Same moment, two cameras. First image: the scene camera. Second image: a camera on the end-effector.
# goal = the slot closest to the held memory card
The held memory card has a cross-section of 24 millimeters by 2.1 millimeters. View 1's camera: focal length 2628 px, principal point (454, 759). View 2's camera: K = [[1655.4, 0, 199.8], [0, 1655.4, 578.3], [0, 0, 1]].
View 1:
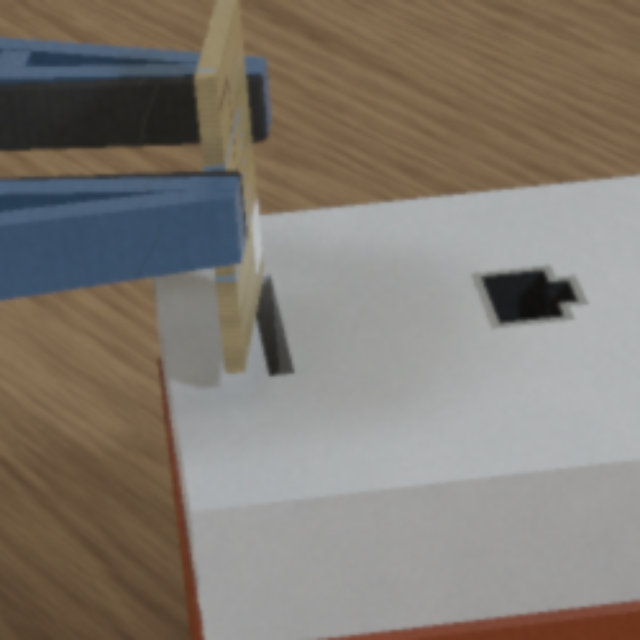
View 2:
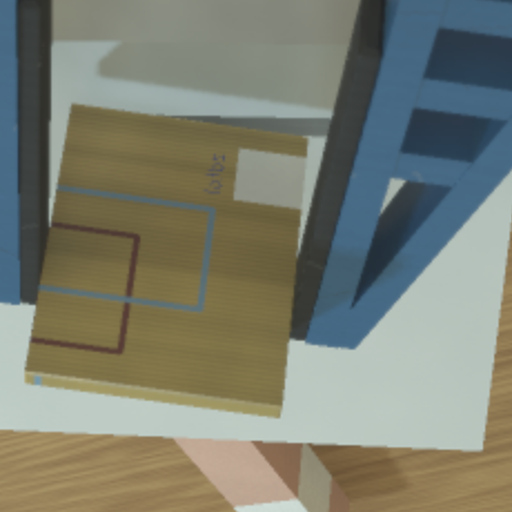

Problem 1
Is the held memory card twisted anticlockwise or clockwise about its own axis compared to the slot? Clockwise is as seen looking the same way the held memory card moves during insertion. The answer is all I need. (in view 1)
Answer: clockwise
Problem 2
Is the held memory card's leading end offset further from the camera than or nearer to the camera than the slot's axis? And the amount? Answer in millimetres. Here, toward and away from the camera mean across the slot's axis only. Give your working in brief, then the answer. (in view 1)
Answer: View 1: leading end at (245, 322), slot at (270, 324)
View 2: leading end at (189, 125), slot at (236, 125)
Let g be the gap along the axis, d the offset away from view 1's camera, and s the offset to the right in view 1
s ≈ -2.6 mm
In view 1 it looks 0.4 mm out along the axis: 0.9 g + 0.44 d = 0.4
In view 2 it looks -4.7 mm across the axis (right is positive): 1.0 d + 0.09 s = -4.7
Solving: g = 2.6 mm, d = -4.5 mm
So: 4.5 mm nearer
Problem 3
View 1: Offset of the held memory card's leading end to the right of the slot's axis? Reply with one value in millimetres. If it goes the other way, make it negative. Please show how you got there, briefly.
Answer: Leading end at (245, 322), slot at (270, 324)
Gap along the axis ≈ 2.6 mm
Pushed straight in, it lands at (247, 344)
Its miss has a component of 24.3 px to the left
Scale that way ≈ 9.25 px/mm
Offset = 24.3 / 9.25 = 2.6 mm
So: -2.6
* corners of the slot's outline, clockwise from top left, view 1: (246, 277), (270, 275), (294, 373), (268, 376)
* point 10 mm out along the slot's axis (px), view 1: (262, 238)
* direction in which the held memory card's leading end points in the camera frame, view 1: [0.04, 0.81, 0.58]
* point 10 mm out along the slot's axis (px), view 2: (226, 203)
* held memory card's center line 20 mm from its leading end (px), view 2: (167, 289)
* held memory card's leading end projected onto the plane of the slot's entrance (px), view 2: (192, 105)
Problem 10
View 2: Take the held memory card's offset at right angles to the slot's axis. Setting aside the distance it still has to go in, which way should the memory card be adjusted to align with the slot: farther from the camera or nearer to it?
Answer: Farther
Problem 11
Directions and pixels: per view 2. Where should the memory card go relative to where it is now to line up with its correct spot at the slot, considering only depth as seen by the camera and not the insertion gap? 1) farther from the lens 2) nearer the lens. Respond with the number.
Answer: 1
